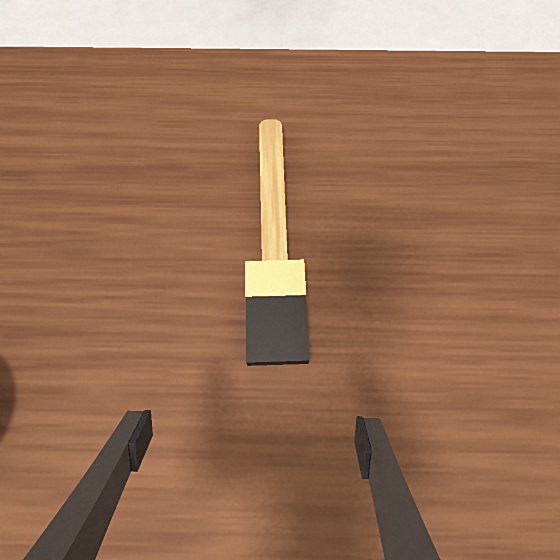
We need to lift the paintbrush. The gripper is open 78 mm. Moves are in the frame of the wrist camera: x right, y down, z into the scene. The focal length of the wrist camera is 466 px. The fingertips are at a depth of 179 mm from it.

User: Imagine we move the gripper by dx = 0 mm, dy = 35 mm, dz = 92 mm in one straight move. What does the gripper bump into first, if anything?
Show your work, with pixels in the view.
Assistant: Path of the gripper's tip: [253, 425] to [262, 436]
Height above the table: 127 mm to 28 mm
Nothing is in the way.
Answer: Nothing
